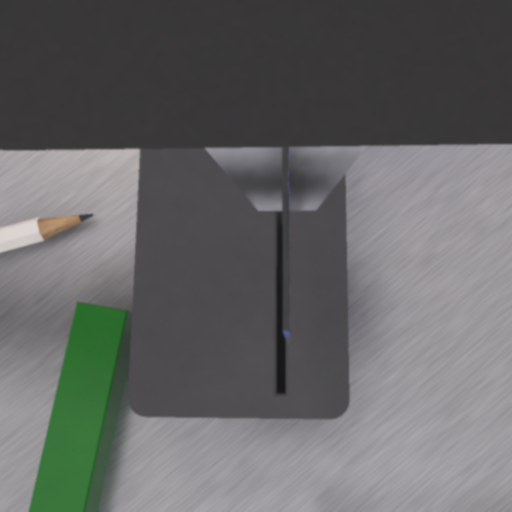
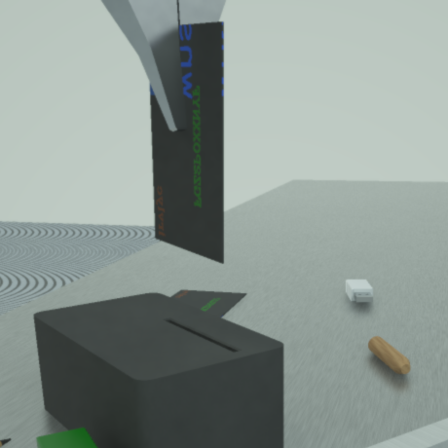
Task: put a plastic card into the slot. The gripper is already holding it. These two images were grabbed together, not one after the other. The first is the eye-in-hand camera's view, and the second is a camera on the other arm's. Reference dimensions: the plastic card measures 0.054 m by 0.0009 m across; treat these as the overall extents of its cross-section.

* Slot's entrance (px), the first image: x=281, y=300
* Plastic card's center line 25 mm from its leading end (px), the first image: x=287, y=222
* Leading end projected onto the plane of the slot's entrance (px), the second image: x=190, y=326
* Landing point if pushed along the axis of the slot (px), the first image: x=289, y=263
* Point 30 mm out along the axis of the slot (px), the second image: x=196, y=263
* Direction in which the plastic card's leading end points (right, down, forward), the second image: [-0.02, 0.93, 0.36]
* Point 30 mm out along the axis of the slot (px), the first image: x=279, y=285

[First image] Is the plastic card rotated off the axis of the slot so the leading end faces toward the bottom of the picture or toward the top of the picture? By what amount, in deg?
3° up
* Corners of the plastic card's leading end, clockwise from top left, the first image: x=286, y=147, x=289, y=147, x=290, y=338, x=287, y=338

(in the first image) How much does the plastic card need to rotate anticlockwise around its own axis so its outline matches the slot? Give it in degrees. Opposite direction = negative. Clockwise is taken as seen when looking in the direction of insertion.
0
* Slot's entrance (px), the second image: x=199, y=333
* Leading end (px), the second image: x=187, y=250

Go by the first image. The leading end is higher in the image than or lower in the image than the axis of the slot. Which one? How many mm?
11 mm higher

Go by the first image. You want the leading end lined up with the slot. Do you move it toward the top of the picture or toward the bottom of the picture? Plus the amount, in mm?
11 mm down
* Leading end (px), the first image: x=288, y=240

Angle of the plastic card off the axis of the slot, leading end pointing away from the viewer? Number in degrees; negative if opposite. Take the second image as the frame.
2

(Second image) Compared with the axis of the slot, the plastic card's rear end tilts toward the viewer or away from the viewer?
Toward
